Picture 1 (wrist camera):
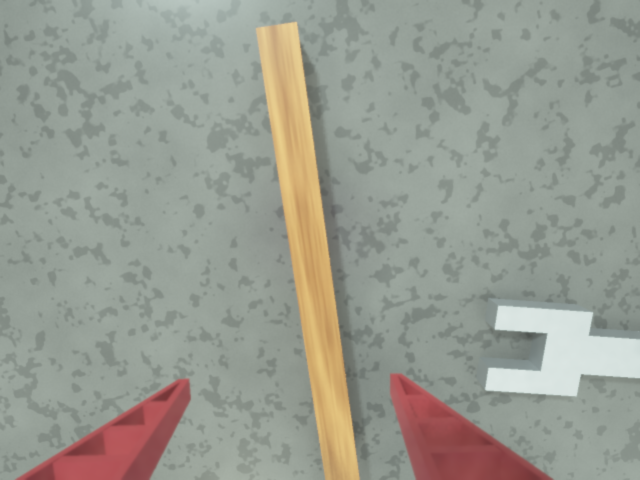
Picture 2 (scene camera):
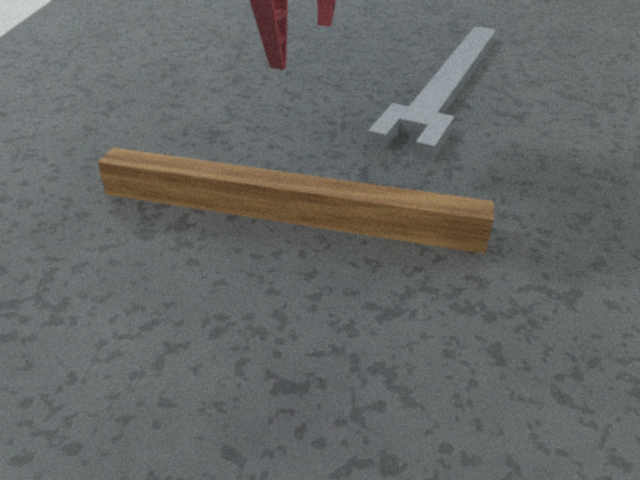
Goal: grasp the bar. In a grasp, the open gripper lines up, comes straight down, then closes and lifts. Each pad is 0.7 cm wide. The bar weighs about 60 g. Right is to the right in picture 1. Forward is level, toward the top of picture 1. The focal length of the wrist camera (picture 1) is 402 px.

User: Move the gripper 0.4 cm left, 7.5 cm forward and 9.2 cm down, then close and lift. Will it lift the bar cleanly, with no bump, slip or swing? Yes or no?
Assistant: Yes

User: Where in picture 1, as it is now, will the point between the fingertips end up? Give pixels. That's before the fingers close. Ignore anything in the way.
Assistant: [292, 145]

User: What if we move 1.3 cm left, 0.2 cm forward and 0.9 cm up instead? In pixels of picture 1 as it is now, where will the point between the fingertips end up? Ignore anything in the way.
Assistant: [240, 397]

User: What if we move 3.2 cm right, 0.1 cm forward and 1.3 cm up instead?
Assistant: [406, 409]

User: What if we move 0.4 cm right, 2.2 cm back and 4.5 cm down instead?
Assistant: [308, 377]

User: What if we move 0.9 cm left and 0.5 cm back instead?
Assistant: [260, 400]

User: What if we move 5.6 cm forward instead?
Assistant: [287, 195]

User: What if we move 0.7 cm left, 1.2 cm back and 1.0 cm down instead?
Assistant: [270, 403]

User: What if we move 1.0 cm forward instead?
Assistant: [289, 353]
